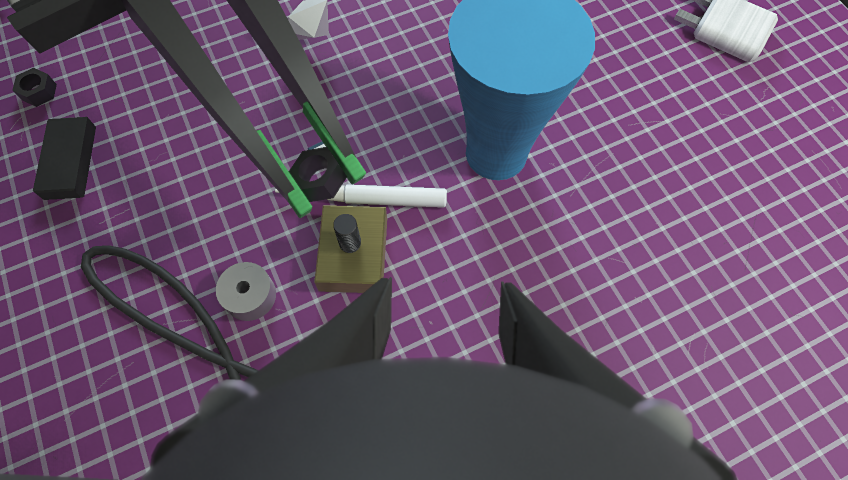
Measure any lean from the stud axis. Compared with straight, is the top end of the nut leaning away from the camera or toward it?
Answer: Away
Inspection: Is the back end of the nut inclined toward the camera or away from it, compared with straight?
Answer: The back end is inclined 9° away from the camera.
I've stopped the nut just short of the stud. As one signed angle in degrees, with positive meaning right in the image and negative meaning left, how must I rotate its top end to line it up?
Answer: 13°
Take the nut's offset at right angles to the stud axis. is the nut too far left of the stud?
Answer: yes
